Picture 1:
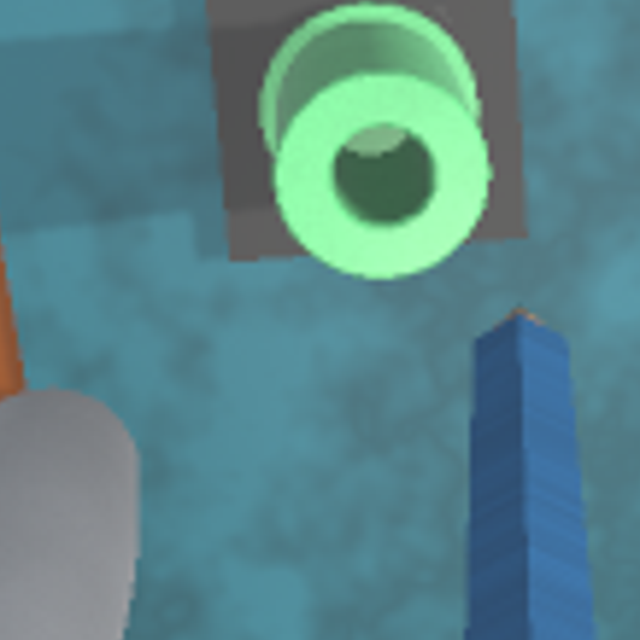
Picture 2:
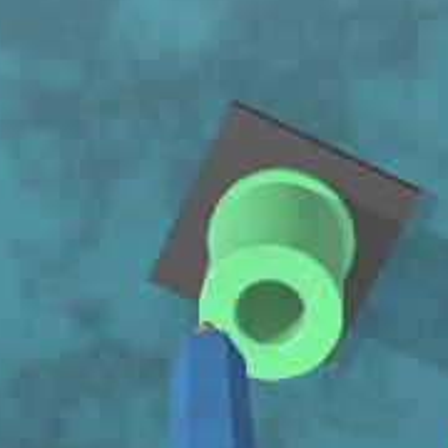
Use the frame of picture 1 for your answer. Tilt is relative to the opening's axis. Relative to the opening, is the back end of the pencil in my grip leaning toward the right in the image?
No
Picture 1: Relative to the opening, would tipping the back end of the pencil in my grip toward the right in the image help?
Yes
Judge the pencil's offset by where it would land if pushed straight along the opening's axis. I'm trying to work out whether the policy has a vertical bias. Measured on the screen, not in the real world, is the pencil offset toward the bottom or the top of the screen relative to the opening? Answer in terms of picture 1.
Bottom
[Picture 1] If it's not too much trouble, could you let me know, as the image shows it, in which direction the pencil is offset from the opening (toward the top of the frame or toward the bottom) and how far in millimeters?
Toward the bottom of the frame, 6.3 mm
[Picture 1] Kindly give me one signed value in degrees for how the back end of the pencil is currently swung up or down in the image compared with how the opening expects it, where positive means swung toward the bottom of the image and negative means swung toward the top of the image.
+3°
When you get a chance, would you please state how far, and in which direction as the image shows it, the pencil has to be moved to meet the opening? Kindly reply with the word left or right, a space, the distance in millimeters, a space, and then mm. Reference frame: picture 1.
left 12.0 mm
